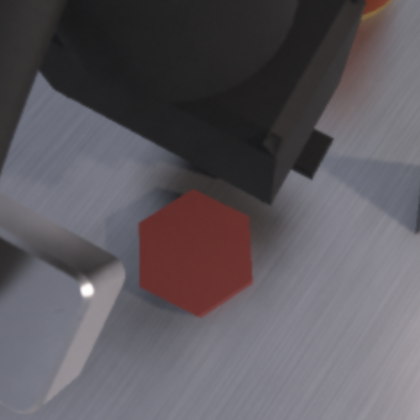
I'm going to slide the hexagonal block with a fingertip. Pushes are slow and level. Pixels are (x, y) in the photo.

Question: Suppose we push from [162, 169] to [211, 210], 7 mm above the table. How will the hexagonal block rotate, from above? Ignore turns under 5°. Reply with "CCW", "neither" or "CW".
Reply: CW
